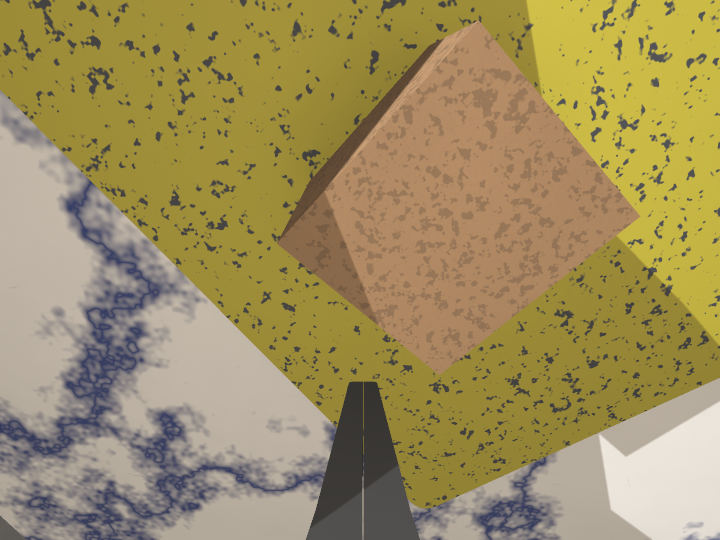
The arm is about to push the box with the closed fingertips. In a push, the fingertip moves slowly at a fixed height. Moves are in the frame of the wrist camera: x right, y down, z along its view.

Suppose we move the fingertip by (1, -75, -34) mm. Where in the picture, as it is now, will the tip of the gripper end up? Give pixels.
(368, 194)

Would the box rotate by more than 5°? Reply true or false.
true
